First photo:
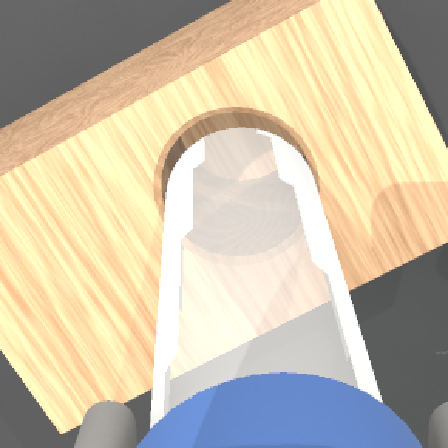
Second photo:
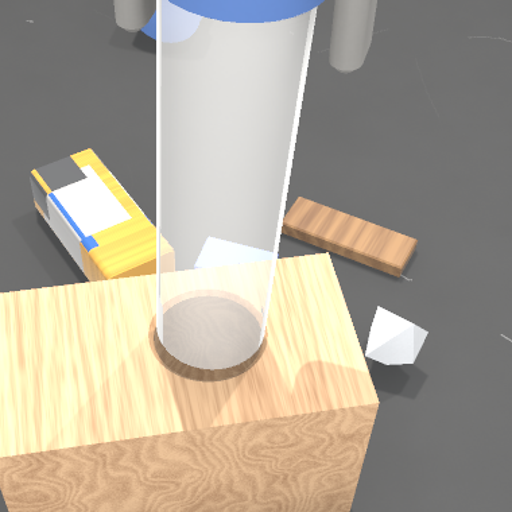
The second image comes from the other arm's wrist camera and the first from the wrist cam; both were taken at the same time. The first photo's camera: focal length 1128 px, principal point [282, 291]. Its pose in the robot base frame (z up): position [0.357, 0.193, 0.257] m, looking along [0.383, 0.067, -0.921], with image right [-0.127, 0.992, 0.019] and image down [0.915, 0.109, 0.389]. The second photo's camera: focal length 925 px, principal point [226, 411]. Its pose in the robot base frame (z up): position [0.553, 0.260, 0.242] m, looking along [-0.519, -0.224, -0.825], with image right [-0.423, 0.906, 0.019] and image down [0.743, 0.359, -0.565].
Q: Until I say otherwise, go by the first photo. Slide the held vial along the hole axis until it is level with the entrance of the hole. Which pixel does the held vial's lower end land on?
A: [241, 192]
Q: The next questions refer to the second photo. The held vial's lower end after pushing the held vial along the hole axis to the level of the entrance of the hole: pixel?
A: [210, 337]
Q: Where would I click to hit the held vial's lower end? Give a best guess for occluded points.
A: [210, 327]
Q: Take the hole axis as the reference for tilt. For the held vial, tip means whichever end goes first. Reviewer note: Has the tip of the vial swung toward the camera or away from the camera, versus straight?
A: The tip has swung 2° away from the camera.
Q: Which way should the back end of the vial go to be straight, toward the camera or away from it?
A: Away from the camera, by 2°.
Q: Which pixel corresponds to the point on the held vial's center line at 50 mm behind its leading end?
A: [222, 176]
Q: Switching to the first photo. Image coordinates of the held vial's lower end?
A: [241, 199]
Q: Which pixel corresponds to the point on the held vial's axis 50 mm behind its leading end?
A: [255, 318]
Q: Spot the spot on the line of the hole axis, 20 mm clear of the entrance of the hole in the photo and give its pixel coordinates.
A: [234, 225]
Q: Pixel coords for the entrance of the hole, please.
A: [236, 188]
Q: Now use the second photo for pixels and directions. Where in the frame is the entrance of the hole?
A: [208, 333]
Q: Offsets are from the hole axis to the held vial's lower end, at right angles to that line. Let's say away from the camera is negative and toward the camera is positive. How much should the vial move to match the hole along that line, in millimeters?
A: -1.1 mm
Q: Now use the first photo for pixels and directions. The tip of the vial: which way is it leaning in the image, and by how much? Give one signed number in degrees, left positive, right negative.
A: 3°
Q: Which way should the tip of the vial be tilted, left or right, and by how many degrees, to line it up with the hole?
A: Right, 3 degrees
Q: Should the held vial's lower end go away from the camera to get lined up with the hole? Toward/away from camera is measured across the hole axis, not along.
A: No
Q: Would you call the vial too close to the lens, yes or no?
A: No
